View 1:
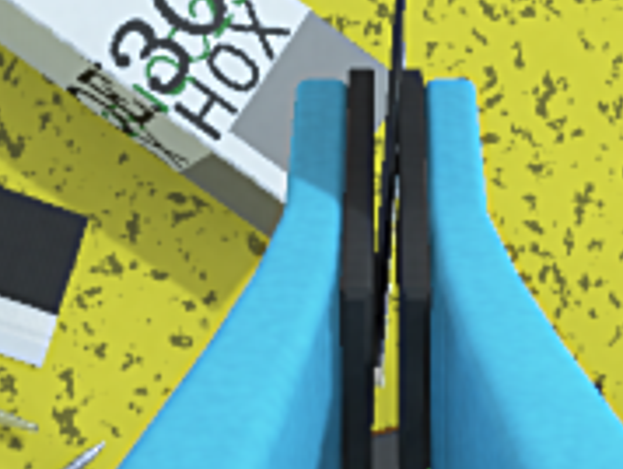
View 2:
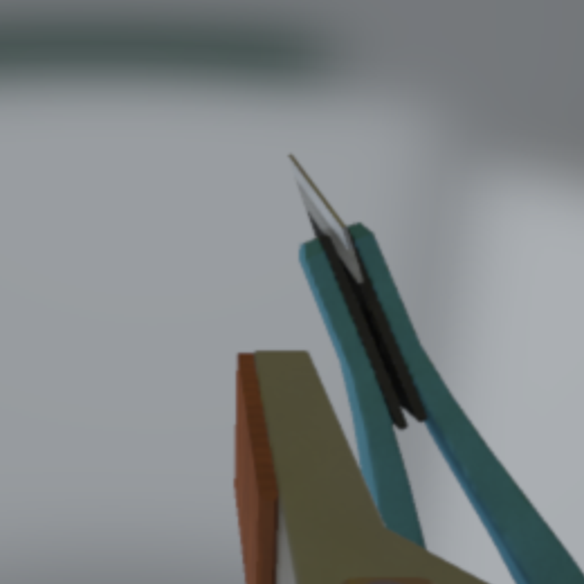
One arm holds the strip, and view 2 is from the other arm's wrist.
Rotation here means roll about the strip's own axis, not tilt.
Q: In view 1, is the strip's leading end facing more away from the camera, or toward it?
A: Away
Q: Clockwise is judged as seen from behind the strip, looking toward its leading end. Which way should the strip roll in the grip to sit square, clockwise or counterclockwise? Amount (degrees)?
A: 4 deg counterclockwise
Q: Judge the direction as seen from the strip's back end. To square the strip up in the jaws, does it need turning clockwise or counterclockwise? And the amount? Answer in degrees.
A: 4 deg counterclockwise
